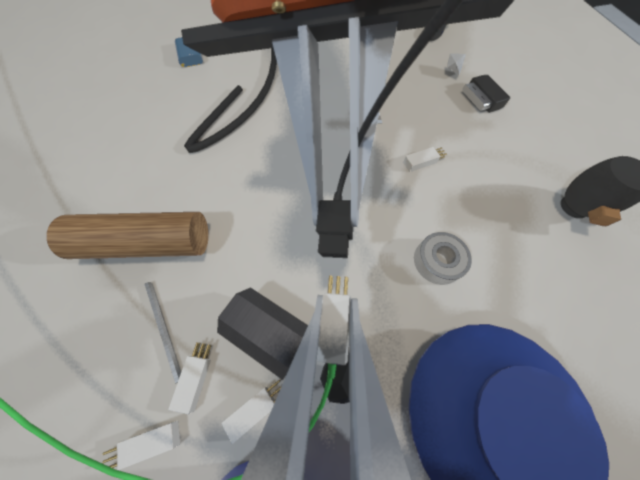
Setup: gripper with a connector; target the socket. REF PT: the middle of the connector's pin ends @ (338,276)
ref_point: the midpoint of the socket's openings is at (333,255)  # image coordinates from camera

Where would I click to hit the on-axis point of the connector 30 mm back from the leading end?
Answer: (333,348)

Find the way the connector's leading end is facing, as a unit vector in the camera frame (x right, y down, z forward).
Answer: [0.09, -0.96, 0.27]

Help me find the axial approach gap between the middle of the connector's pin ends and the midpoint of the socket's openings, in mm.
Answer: 9.2 mm

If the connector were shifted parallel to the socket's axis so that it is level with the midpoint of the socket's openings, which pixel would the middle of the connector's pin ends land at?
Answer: (340,256)

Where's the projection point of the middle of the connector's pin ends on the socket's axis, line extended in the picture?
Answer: (331,275)

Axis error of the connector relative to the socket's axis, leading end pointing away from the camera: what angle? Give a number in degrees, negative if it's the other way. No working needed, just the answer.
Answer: 0

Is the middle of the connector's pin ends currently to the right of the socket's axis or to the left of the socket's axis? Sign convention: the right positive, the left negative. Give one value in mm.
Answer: +3.3

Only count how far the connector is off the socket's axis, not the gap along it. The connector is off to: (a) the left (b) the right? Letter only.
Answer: b

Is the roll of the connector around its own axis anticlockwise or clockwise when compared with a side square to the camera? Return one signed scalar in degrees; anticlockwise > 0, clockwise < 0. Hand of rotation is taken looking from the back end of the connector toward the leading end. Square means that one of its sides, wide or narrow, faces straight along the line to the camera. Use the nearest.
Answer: +9

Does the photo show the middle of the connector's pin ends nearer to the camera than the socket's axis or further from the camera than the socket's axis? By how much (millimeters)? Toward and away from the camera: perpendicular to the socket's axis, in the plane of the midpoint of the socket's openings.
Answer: Can't tell exactly from this view: probably between 3.0 mm nearer and 7.0 mm further. A closer look or another angle would help.

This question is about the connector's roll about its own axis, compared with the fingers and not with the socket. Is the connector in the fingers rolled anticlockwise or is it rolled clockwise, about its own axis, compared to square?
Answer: anticlockwise
